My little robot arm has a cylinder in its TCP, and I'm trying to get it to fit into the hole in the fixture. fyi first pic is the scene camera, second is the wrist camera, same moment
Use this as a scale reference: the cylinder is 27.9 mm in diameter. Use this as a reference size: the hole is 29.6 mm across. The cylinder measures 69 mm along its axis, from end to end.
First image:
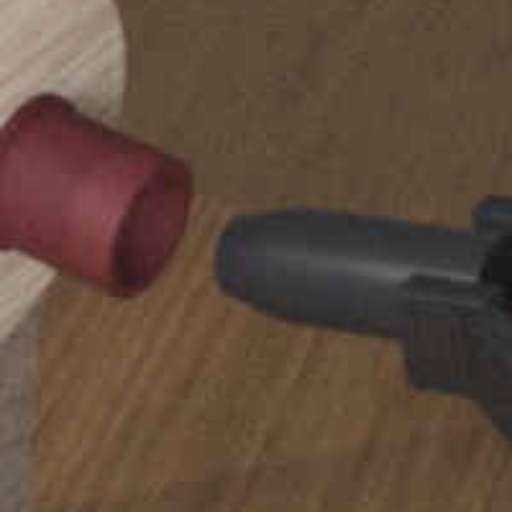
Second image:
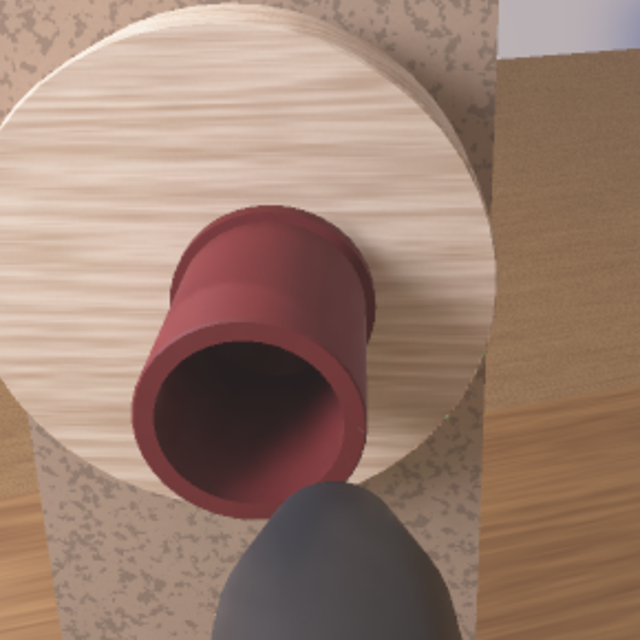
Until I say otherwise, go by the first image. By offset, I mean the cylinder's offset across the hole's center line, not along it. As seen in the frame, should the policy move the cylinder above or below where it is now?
Below
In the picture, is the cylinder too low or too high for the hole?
It's too high in the picture.
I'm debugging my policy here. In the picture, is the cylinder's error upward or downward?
Upward
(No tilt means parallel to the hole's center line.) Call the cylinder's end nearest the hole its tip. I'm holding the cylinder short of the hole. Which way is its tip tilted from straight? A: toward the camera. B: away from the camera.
B
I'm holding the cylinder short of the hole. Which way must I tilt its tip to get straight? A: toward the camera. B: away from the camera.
A
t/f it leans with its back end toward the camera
true
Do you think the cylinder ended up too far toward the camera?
No
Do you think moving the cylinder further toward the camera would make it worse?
No
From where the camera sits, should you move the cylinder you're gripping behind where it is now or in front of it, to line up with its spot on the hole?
In front
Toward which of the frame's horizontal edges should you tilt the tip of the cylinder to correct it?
Toward the top edge
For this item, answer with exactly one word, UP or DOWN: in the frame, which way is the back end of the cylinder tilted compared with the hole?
UP
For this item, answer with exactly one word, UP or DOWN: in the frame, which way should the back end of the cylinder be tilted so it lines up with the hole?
DOWN
